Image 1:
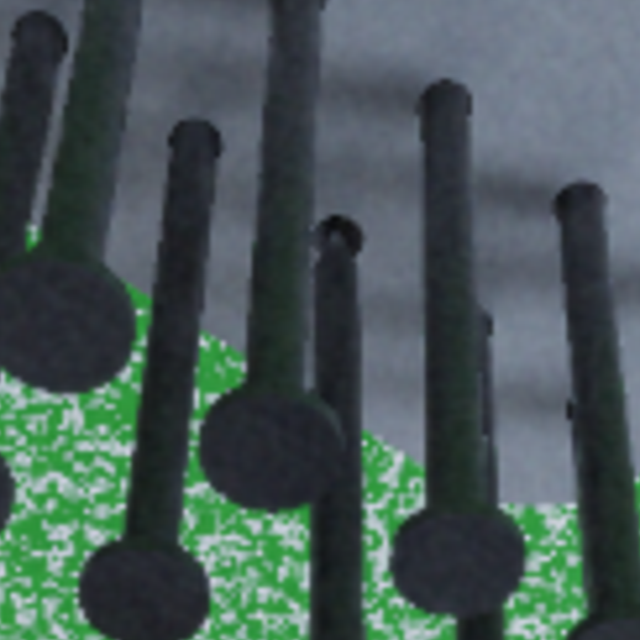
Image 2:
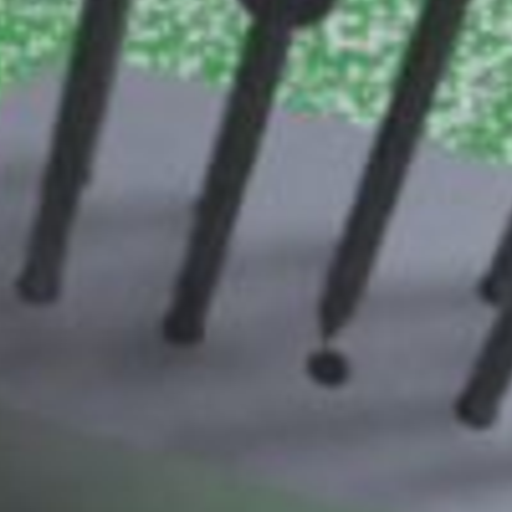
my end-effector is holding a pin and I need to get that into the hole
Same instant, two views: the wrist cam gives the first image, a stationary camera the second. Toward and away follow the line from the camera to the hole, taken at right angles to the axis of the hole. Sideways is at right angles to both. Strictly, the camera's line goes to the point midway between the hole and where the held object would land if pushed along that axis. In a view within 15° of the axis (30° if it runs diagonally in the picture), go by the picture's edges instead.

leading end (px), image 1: [336, 235]
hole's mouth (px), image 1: [338, 239]
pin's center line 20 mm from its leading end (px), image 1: [336, 430]
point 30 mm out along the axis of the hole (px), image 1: [327, 559]
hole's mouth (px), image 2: [328, 368]
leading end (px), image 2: [323, 342]
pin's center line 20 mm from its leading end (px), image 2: [384, 174]
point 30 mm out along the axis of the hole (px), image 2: [421, 124]
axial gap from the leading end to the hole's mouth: 1.6 mm
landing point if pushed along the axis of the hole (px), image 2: [319, 353]
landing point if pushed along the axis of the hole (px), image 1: [336, 220]
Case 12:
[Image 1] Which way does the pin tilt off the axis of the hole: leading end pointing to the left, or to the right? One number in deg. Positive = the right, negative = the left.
-1
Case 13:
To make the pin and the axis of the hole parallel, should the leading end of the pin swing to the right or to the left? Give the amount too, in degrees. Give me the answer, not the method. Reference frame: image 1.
1° right
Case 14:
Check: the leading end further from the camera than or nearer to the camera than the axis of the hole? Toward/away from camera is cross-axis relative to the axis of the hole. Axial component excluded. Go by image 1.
nearer
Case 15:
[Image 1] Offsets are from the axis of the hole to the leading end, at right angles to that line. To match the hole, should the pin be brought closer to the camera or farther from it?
Farther
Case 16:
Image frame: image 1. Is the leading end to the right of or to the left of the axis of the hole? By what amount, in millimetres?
0.1 mm left
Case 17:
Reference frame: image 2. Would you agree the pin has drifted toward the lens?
No
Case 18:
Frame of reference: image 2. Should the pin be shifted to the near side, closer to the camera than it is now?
Yes
